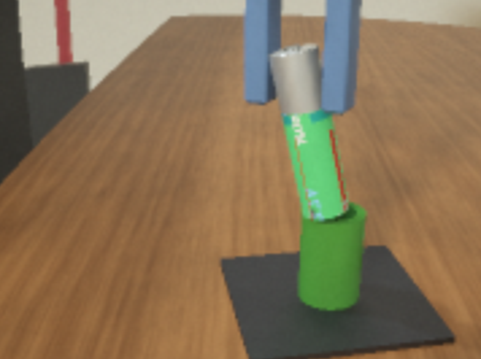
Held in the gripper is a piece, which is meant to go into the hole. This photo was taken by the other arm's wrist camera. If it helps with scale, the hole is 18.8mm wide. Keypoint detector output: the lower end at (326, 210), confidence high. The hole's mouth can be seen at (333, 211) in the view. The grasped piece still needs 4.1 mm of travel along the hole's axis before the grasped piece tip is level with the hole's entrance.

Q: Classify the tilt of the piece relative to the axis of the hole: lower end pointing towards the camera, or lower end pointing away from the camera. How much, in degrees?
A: towards, 1°

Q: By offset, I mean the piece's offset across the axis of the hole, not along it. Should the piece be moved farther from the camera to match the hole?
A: Yes

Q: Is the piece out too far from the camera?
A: No

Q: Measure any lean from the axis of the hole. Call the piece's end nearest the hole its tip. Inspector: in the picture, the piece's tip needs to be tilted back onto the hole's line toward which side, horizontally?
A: Left

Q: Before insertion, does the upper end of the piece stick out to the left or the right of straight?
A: left

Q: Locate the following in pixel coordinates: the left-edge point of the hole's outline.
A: (310, 209)

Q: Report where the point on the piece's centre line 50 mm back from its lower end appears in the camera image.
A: (301, 88)

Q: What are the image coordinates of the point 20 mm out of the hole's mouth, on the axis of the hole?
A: (336, 165)

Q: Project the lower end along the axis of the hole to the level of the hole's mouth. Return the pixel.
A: (325, 220)
